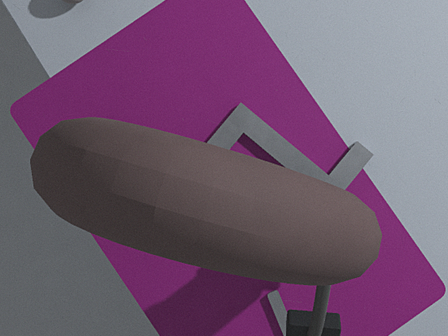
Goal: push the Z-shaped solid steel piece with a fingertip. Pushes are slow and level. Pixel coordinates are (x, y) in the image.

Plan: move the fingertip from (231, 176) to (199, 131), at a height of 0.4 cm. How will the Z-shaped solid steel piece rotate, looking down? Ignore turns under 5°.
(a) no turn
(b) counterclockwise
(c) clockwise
c
